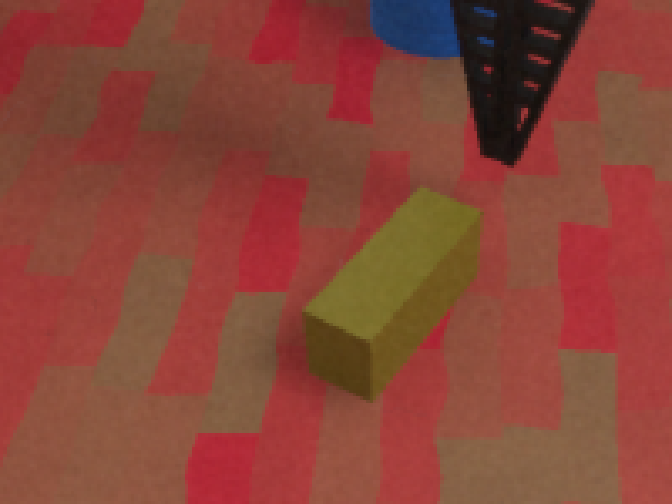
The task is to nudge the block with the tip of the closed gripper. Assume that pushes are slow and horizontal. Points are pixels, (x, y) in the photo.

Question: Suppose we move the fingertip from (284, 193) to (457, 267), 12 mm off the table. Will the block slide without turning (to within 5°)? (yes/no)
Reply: no
